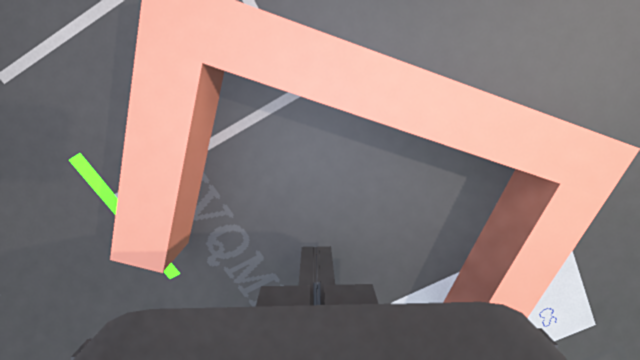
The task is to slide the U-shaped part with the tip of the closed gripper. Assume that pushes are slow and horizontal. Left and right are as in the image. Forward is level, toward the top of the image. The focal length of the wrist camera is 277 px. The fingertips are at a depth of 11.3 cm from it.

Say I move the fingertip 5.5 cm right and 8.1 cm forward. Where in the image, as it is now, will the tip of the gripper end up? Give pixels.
[484, 52]

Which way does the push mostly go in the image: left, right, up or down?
up

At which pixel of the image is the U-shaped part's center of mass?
[372, 159]

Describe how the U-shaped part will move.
It slides, and turns counterclockwise by about 10° (seen from above).

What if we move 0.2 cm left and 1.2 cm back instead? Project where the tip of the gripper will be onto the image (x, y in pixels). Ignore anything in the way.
[311, 292]

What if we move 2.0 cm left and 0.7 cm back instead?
[269, 282]

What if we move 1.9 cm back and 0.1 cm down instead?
[316, 304]

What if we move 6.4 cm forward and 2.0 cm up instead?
[316, 109]

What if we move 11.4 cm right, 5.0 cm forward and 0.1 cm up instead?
[634, 146]
